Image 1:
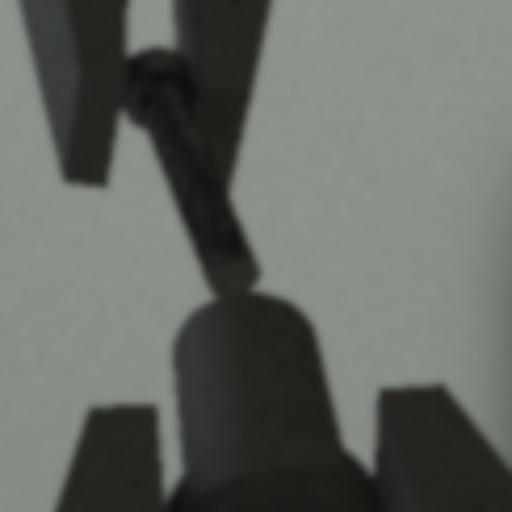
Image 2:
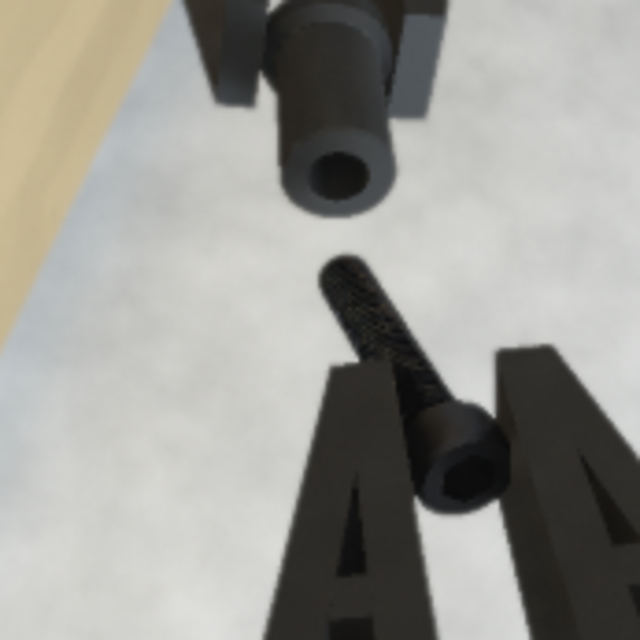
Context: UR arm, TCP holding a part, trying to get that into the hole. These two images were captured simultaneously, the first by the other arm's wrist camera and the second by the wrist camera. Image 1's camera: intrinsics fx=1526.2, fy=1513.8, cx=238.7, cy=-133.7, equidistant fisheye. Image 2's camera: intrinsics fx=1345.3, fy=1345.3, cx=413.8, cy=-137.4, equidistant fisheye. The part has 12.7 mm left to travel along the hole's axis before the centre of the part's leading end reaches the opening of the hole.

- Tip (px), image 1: (235, 280)
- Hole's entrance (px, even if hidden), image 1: (245, 349)
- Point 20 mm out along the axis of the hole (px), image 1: (224, 225)
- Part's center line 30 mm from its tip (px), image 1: (151, 76)
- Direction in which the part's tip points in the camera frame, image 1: [0.28, 0.48, -0.83]
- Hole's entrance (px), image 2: (338, 176)
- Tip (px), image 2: (342, 276)
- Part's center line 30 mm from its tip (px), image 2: (467, 476)
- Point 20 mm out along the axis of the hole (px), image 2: (354, 322)
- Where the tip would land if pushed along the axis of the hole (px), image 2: (333, 187)
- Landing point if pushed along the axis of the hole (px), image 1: (248, 363)
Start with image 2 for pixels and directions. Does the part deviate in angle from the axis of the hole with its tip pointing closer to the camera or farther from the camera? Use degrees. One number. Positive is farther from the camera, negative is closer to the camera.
11
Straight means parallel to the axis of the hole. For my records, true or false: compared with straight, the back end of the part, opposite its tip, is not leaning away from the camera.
True
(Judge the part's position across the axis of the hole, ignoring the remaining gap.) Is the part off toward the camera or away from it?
away
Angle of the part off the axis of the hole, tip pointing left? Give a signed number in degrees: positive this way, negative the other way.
14
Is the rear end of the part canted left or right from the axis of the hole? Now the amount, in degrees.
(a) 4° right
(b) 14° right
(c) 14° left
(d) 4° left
b
